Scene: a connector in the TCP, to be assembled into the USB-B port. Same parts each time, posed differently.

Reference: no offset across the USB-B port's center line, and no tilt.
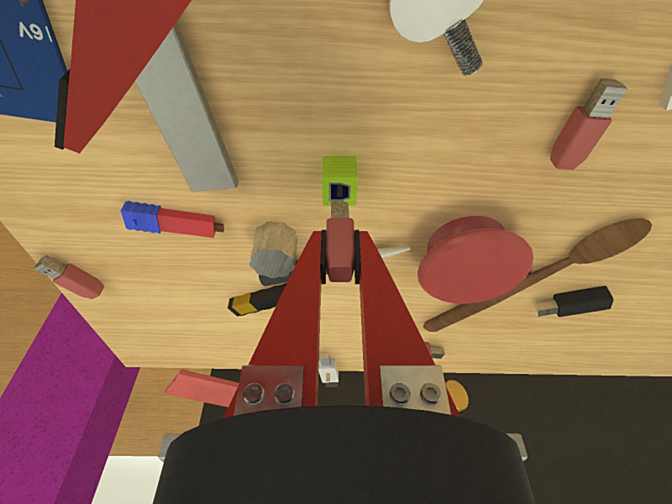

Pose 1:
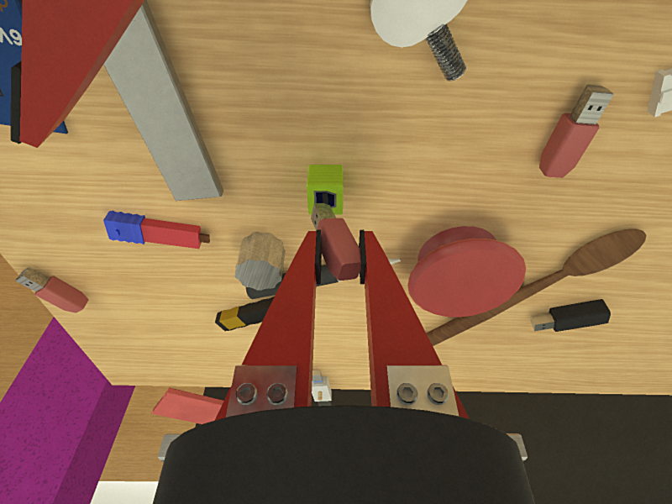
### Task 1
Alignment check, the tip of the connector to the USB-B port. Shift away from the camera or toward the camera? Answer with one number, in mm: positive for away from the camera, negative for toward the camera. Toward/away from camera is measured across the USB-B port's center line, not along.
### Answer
-1
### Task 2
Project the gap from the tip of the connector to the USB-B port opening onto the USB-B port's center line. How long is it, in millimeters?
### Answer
6 mm

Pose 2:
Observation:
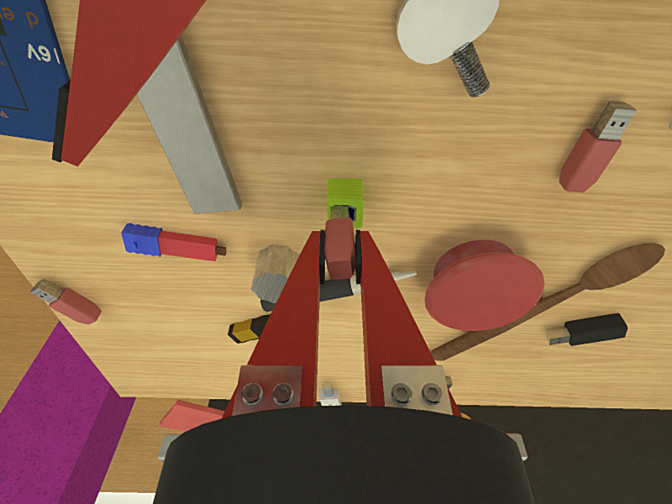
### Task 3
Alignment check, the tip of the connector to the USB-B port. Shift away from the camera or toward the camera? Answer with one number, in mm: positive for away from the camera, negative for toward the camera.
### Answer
1
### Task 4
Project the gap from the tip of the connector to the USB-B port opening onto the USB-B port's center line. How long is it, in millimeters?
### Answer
0 mm

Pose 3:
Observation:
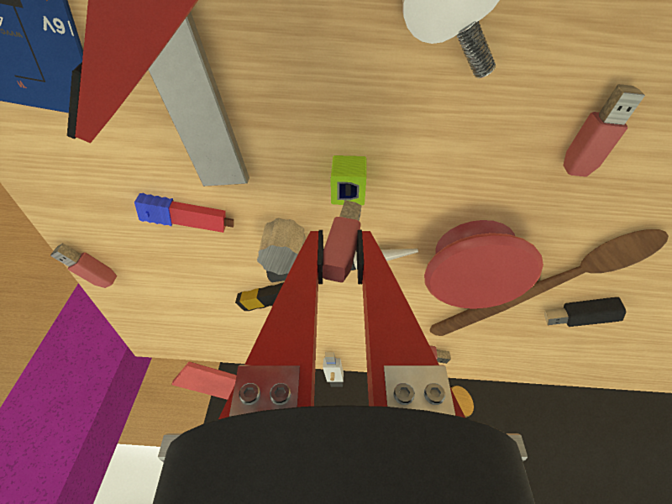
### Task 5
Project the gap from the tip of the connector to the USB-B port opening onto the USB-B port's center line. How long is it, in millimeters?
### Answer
11 mm
